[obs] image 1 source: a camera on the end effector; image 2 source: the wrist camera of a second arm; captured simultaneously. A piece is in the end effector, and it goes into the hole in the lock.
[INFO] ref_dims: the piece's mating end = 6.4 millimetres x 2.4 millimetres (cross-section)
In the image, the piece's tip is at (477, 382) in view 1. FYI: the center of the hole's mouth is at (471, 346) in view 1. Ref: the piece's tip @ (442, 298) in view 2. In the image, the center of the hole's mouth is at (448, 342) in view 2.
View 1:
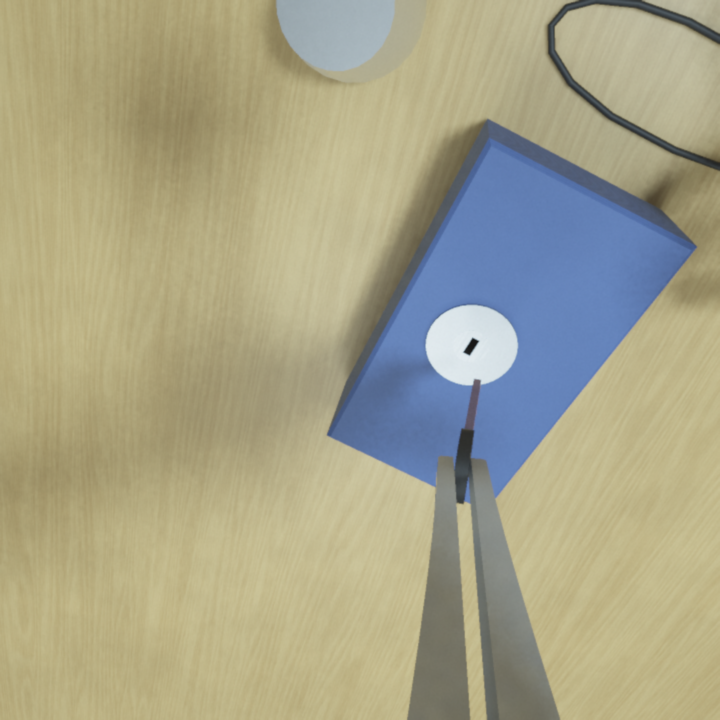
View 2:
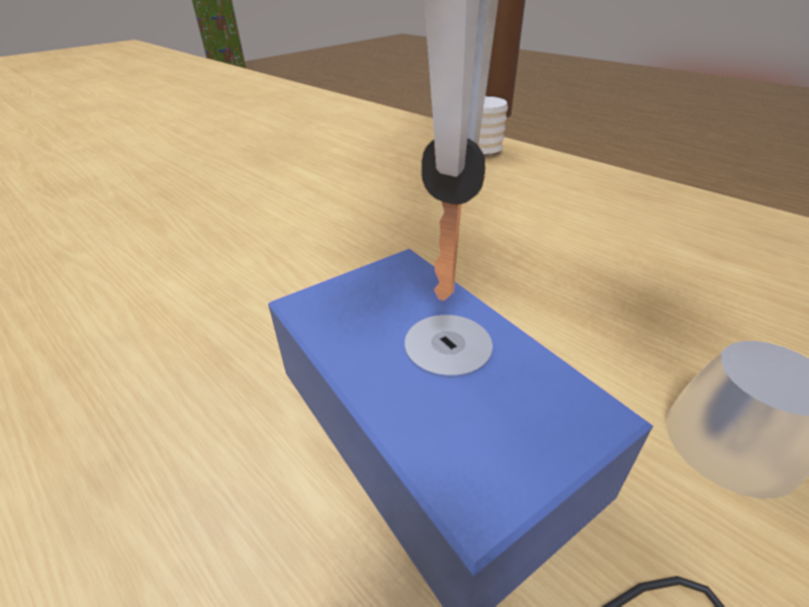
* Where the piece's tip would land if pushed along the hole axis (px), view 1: (477, 351)
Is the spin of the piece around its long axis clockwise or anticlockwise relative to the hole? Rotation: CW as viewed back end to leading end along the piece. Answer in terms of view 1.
Anticlockwise
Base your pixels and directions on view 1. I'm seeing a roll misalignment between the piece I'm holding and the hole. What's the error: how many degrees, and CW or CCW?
24° CCW
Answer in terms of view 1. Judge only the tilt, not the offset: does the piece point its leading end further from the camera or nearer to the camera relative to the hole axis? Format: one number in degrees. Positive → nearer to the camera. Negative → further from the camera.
0
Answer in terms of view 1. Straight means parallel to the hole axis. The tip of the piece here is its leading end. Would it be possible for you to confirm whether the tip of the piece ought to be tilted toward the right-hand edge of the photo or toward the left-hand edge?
It ought to be tilted toward the left-hand edge.
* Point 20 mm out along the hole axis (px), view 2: (450, 298)
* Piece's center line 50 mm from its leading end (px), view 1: (459, 485)
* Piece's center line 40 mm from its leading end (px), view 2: (451, 178)
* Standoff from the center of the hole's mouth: 21 mm
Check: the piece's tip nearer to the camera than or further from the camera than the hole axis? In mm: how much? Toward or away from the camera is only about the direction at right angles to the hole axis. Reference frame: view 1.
Further, 2 mm
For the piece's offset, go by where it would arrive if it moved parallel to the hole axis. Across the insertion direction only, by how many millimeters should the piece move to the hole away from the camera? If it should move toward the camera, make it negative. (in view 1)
-2 mm
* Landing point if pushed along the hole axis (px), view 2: (440, 344)
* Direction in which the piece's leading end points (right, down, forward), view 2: [-0.02, 0.83, 0.55]
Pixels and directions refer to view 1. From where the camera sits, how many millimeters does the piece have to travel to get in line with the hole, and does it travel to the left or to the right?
2 mm, to the left
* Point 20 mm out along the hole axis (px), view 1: (470, 375)
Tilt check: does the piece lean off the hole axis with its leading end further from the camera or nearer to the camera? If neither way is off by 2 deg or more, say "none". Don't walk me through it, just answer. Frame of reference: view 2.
Nearer
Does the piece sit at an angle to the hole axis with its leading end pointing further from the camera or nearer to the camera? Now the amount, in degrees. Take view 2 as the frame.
Nearer, 5 deg
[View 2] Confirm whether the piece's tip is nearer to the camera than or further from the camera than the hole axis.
Nearer
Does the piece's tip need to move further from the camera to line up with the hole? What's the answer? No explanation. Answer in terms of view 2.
Yes
